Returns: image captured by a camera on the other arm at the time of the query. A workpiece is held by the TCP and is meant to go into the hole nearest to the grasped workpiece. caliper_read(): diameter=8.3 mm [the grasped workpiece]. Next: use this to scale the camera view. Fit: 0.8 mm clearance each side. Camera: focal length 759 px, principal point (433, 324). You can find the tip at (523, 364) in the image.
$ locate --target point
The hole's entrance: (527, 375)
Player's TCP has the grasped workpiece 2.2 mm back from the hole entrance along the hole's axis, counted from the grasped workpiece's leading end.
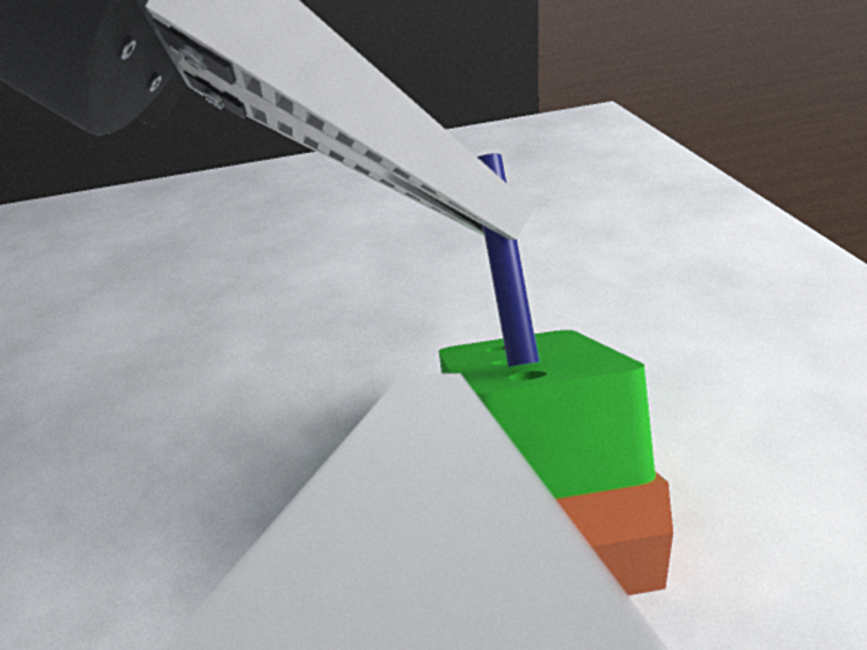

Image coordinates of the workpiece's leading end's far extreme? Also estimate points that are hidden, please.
(523, 364)
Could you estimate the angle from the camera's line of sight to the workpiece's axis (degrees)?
90°
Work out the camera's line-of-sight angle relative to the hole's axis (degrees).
78°
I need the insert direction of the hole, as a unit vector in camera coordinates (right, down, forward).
[0.13, 0.98, 0.13]
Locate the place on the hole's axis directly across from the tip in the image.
(526, 367)
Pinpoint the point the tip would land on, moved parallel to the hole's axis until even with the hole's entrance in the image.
(524, 372)
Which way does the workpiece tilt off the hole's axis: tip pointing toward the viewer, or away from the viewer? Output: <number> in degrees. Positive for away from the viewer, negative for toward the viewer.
-11
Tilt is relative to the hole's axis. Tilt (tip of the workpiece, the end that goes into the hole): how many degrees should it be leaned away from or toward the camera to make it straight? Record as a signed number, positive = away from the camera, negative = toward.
11°
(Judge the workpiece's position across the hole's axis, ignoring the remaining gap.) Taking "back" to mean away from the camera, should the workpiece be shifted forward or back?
forward
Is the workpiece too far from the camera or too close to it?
Too far from the camera, by 4.3 mm.
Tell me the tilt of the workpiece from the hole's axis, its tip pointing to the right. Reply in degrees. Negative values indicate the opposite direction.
3
